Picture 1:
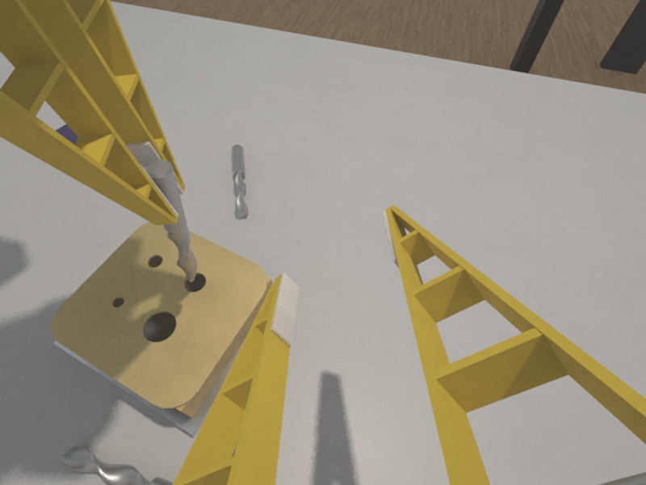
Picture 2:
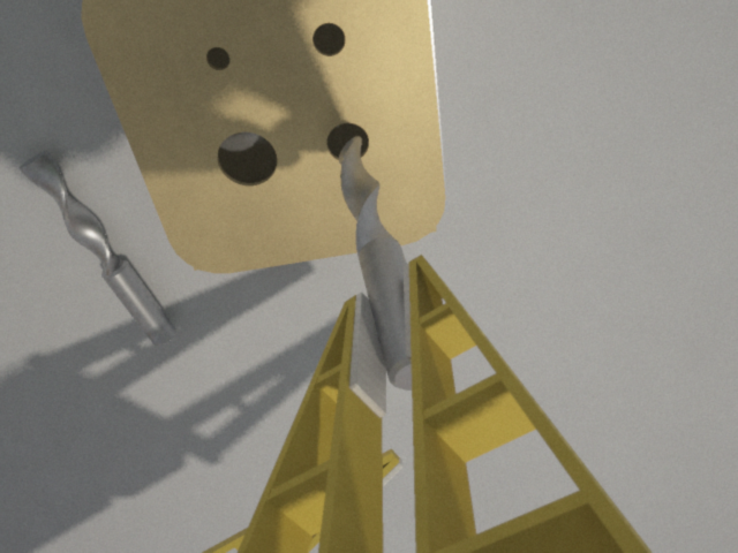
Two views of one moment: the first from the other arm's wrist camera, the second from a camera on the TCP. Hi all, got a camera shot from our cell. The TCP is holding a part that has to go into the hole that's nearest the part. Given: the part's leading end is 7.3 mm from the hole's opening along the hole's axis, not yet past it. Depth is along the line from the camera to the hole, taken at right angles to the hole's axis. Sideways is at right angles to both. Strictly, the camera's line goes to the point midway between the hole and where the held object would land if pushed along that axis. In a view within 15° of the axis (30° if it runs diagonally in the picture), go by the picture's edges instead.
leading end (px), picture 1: [190, 274]
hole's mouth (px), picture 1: [195, 282]
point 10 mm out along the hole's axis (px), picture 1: [189, 273]
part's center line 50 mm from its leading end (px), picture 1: [172, 214]
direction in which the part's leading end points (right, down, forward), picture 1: [-0.14, 0.57, 0.81]
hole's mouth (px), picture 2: [347, 143]
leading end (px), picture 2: [350, 150]
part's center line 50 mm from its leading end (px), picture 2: [386, 274]
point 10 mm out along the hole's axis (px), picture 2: [349, 159]
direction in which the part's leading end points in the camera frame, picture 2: [-0.17, -0.66, 0.73]
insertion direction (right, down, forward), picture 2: [-0.07, -0.60, 0.80]
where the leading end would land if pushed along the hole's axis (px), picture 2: [349, 139]
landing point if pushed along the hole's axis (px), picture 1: [194, 280]
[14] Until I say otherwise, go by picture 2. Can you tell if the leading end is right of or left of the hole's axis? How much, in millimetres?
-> 0 mm
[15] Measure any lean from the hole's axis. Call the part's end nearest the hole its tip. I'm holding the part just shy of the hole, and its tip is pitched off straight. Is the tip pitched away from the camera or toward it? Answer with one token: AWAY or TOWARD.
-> TOWARD
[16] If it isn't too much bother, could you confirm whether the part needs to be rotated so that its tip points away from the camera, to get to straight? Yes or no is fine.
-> Yes
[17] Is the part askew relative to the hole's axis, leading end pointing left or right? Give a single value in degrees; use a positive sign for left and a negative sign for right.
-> 6
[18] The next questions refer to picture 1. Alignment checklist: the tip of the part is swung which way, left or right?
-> left
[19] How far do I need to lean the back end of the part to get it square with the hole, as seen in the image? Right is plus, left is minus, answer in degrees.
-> -7°
